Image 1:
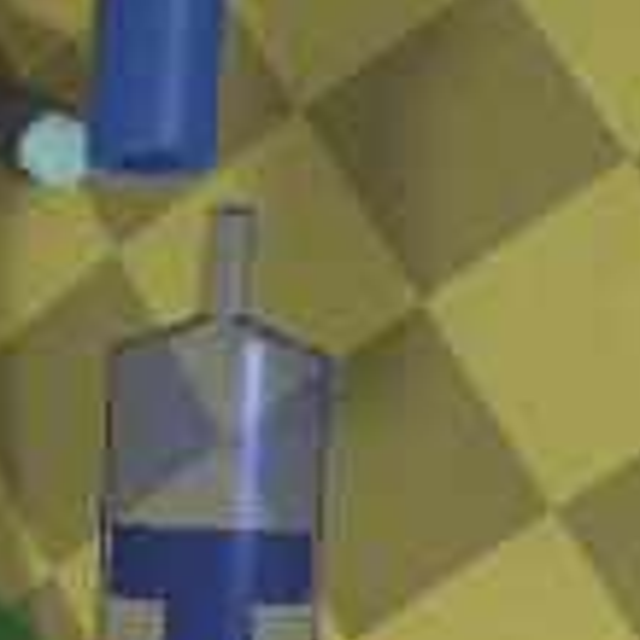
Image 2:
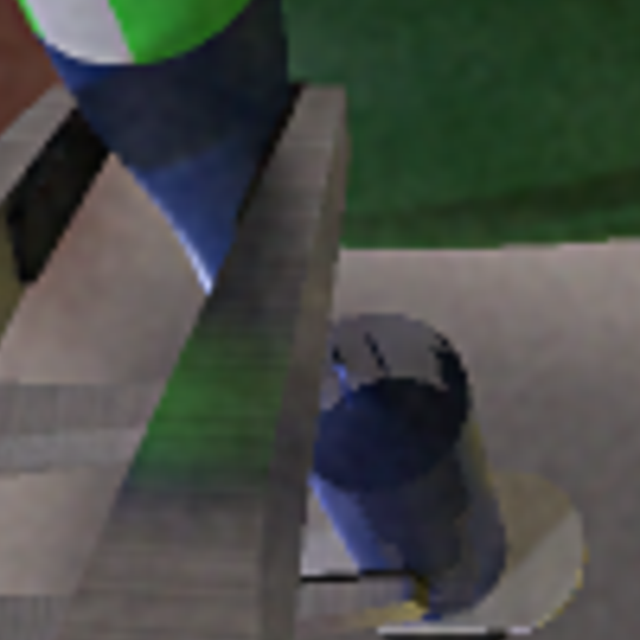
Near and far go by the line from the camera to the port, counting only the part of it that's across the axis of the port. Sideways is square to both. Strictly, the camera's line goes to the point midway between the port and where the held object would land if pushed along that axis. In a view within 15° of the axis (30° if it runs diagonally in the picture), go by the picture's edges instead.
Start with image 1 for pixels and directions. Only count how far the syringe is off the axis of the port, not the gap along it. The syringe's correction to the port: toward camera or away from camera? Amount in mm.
Toward camera, 6.5 mm.
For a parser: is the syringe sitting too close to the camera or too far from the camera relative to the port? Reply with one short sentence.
It is too far from the camera.
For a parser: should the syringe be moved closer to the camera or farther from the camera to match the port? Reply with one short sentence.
It should be moved closer to the camera.
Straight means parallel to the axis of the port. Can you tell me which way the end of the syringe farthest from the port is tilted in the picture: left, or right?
Left
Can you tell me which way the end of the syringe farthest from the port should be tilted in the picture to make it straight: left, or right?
Right
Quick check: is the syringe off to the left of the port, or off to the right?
It's off to the right.
